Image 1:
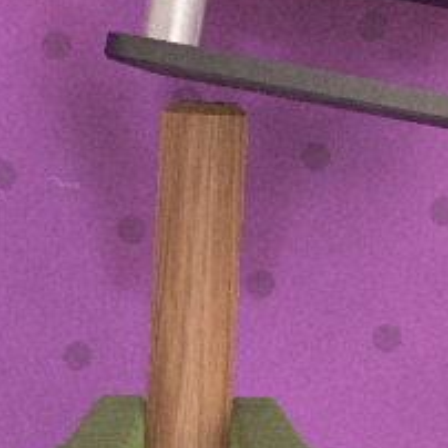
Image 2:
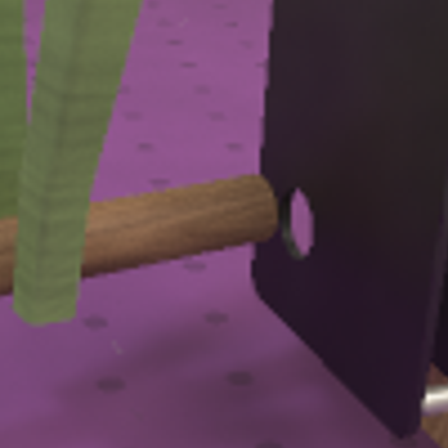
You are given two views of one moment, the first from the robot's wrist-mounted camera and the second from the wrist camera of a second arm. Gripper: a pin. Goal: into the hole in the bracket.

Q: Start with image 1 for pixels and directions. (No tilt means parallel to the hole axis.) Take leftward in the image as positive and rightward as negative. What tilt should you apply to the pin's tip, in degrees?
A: -7°
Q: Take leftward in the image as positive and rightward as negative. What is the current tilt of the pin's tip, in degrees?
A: 7°
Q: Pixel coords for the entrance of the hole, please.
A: (257, 92)
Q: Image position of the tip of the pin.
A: (205, 102)
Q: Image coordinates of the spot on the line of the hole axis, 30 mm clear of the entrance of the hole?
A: (222, 277)
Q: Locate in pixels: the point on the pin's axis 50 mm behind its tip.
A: (188, 413)
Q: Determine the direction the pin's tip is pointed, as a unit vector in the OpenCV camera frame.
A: [0.05, -1.00, -0.08]
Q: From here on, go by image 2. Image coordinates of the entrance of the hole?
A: (295, 223)
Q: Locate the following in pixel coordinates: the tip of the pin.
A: (265, 206)
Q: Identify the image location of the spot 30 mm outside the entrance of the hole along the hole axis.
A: (154, 240)
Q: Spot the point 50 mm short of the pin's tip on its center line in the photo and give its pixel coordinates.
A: (35, 250)
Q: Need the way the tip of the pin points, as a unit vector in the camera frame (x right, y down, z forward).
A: [0.83, -0.22, 0.51]
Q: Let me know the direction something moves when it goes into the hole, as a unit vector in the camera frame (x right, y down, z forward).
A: [0.89, -0.15, 0.42]
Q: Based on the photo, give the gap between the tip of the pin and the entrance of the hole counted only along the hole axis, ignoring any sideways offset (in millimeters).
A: 3.0 mm
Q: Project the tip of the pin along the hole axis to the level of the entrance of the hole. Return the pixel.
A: (278, 204)
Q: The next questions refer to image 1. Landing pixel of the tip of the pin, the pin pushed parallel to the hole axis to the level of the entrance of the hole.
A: (209, 83)
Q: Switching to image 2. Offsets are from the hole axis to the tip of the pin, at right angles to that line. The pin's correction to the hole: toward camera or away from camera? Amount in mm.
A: Toward camera, 6.7 mm.
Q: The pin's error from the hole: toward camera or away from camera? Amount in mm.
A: Away from camera, 6.7 mm.
